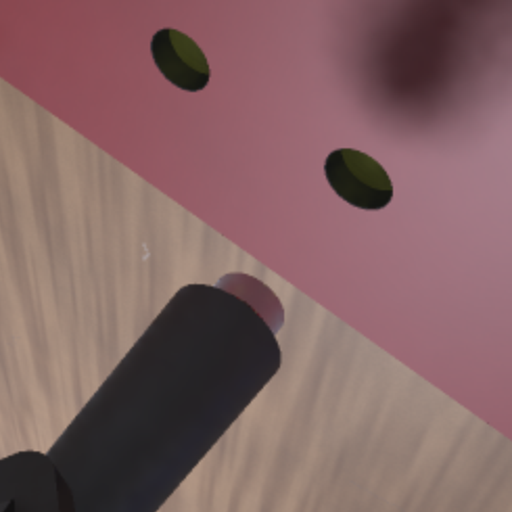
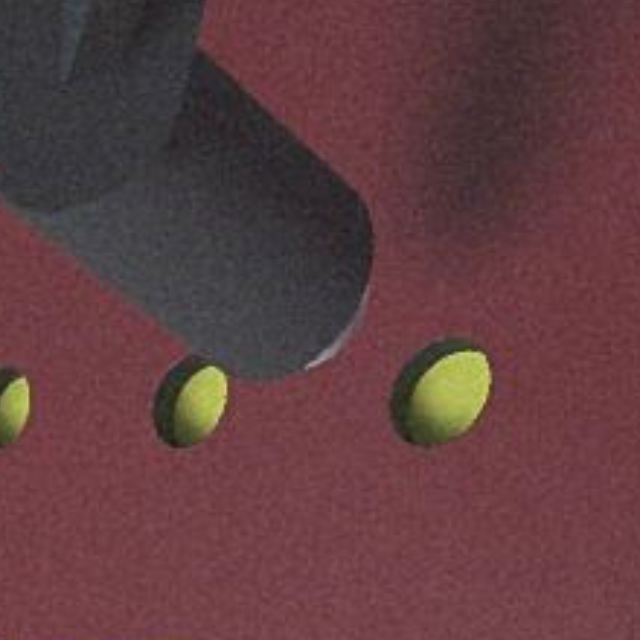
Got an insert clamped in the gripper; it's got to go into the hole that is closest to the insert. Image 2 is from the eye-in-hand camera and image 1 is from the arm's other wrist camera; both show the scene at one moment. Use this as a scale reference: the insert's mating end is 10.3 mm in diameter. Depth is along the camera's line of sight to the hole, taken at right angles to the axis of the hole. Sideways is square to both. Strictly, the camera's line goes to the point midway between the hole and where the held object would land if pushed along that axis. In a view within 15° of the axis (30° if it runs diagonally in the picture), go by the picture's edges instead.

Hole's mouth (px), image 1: [357, 179]
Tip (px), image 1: [252, 301]
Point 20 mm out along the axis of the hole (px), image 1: [277, 271]
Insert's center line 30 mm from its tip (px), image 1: [116, 463]
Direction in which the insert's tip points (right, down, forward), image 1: [0.62, -0.67, 0.41]
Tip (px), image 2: [314, 308]
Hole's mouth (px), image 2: [438, 392]
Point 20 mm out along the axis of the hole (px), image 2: [347, 330]
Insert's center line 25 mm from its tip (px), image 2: [155, 176]
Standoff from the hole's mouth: 26.1 mm
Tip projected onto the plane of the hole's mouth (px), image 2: [438, 392]
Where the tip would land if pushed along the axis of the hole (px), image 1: [357, 179]

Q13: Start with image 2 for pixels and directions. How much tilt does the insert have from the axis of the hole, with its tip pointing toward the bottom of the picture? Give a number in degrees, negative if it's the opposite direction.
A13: 3

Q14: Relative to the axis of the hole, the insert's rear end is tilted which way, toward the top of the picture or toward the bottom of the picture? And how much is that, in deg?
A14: Up, 3°
